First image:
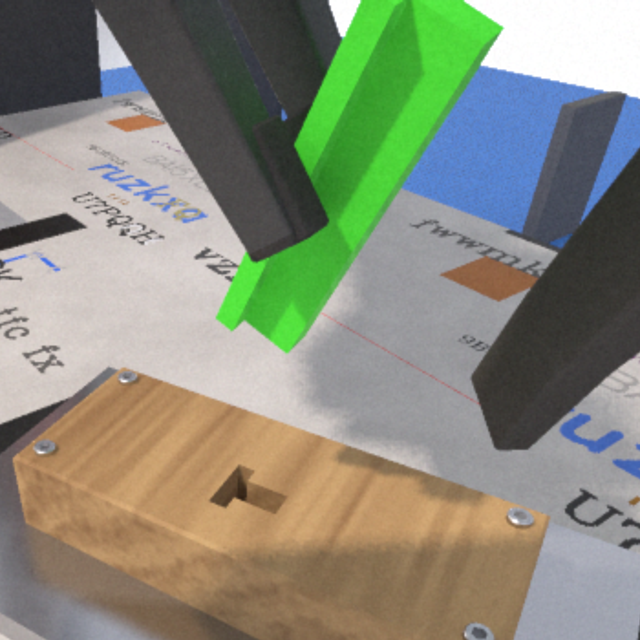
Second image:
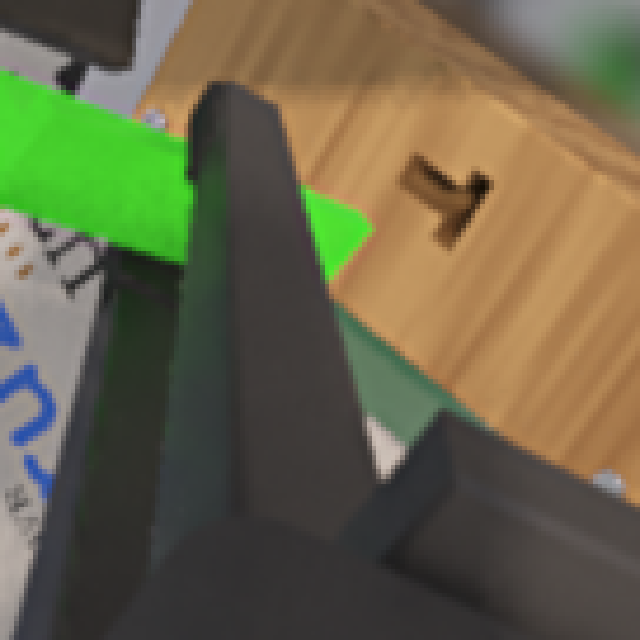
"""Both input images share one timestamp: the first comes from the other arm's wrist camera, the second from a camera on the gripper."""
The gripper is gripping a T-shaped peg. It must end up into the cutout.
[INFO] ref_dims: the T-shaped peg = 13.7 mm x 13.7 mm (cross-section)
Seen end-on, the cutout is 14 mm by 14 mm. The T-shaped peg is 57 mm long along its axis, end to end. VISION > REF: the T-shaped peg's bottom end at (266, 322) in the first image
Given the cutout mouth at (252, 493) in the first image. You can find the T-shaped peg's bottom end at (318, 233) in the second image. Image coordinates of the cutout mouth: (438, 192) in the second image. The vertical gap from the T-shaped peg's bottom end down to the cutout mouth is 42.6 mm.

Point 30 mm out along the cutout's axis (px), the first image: (261, 379)
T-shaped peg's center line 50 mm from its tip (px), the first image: (410, 62)
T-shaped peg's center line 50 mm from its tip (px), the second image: (46, 137)
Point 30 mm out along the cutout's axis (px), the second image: (357, 219)
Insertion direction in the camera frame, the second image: [0.51, -0.12, 0.85]
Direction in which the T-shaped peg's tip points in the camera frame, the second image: [0.67, 0.25, 0.70]
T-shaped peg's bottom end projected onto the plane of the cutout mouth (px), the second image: (438, 192)
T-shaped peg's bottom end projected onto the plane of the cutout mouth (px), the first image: (252, 493)

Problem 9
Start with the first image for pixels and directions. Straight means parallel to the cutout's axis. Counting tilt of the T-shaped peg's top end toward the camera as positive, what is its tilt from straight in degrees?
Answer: 19°

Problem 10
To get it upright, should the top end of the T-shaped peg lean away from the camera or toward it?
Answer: away

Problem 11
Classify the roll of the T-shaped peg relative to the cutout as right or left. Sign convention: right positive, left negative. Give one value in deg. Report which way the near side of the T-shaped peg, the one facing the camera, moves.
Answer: -5

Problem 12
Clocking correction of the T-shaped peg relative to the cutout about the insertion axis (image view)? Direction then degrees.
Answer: CCW 5 deg

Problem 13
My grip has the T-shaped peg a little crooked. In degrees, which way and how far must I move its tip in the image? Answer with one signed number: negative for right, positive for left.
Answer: -17°

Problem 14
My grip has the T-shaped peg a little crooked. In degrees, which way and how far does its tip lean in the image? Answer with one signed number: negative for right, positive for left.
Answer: 17°
